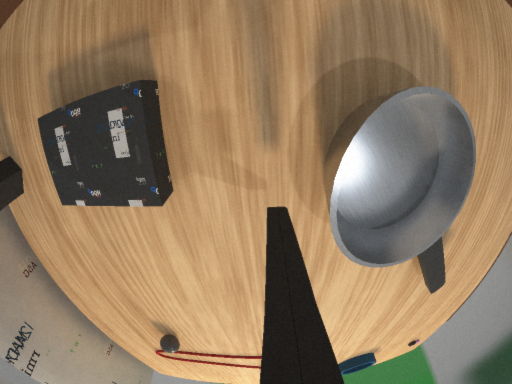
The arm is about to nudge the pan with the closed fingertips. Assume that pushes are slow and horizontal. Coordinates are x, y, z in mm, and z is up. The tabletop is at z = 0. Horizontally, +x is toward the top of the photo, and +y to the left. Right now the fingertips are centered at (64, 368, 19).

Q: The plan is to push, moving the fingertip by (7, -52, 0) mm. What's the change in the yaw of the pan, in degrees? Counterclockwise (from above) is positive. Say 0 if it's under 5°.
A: 0

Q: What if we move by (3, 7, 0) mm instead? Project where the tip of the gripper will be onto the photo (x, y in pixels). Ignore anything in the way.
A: (264, 204)

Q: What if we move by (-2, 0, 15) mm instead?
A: (278, 229)
